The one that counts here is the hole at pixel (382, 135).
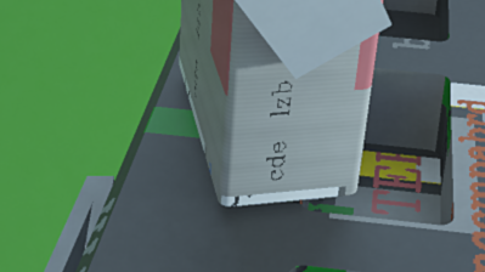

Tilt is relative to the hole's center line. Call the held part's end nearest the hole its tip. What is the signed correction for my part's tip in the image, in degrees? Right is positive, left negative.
2°
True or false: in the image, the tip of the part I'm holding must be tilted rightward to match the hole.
True
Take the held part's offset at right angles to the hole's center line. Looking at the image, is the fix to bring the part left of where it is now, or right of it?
The fix is to bring it right.
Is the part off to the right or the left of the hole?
It's off to the left.
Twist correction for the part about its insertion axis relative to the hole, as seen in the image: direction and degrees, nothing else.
clockwise 21°
